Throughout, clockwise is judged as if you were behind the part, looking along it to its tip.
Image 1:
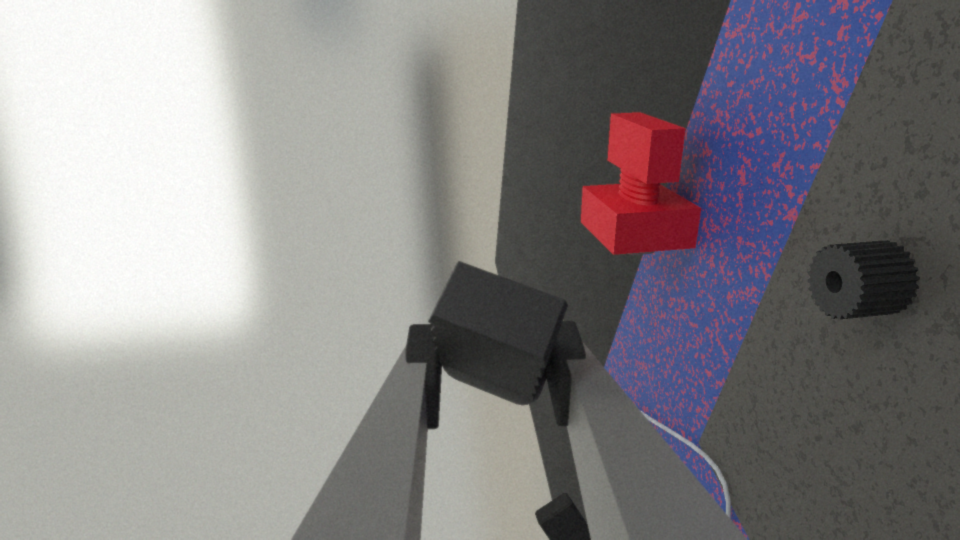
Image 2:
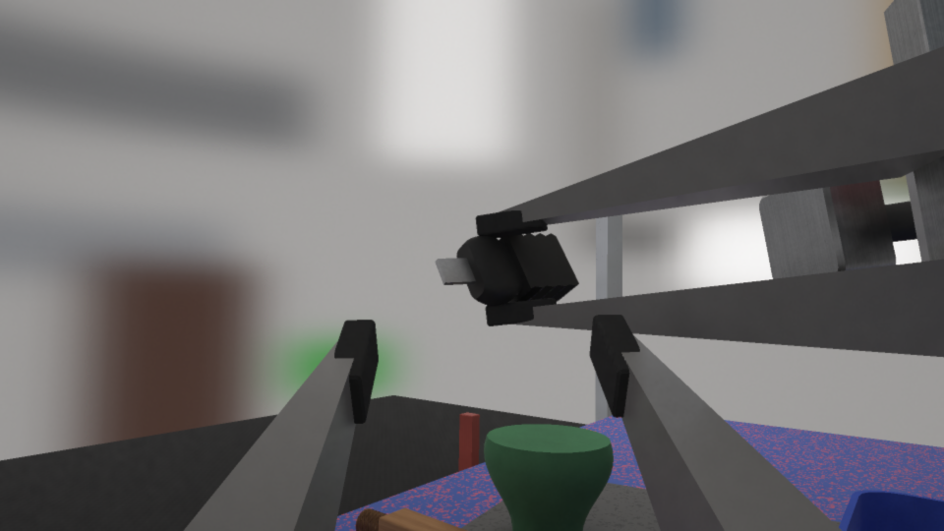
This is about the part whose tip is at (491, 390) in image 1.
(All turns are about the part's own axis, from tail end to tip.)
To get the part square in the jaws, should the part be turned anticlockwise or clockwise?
Anticlockwise

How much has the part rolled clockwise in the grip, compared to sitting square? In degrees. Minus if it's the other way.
24
